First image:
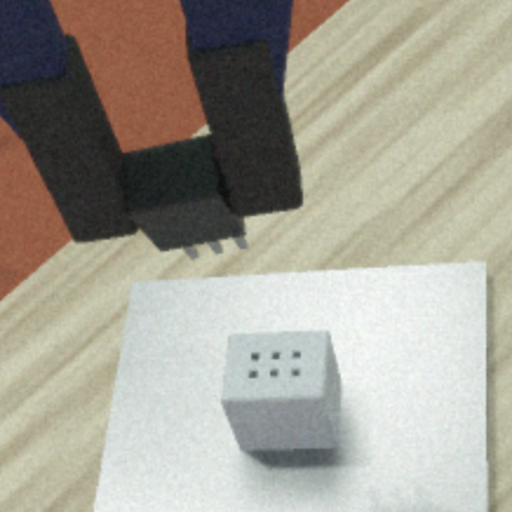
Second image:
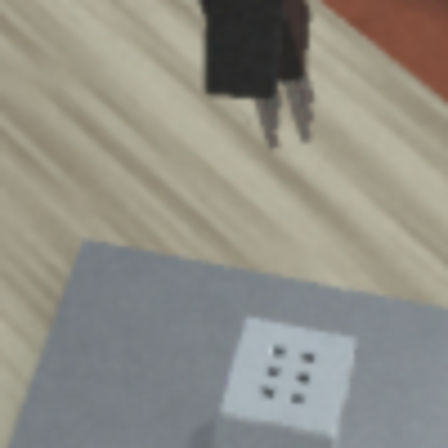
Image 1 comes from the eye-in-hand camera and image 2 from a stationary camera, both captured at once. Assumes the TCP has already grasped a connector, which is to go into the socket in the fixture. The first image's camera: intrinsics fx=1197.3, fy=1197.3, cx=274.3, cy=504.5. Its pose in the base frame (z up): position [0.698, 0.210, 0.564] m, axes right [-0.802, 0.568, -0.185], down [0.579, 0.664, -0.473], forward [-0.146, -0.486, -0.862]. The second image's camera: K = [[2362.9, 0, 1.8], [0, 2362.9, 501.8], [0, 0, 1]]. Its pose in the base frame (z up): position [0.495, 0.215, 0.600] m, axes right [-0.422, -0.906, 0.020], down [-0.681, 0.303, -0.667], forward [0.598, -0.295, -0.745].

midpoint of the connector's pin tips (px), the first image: [217, 238]
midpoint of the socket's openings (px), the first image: [274, 364]
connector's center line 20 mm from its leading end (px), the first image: [175, 181]
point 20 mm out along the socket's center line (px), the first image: [250, 287]
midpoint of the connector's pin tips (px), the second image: [292, 123]
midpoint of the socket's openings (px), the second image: [288, 374]
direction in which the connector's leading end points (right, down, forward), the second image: [0.33, 0.70, 0.63]
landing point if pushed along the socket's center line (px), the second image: [258, 361]
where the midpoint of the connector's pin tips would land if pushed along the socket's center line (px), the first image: [266, 383]

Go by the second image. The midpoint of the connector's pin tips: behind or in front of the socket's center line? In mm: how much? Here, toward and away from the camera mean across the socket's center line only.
behind, 1.3 mm

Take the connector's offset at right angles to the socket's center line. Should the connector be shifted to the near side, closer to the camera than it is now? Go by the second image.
Yes

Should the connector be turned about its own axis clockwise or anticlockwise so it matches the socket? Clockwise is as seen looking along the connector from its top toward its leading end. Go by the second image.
clockwise

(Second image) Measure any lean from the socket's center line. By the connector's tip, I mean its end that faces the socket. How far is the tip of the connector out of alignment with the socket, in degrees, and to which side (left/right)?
21 degrees, right

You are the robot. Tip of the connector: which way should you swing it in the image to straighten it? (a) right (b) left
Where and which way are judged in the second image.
b

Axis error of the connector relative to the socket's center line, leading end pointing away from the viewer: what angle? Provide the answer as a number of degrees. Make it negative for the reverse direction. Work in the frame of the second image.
-2
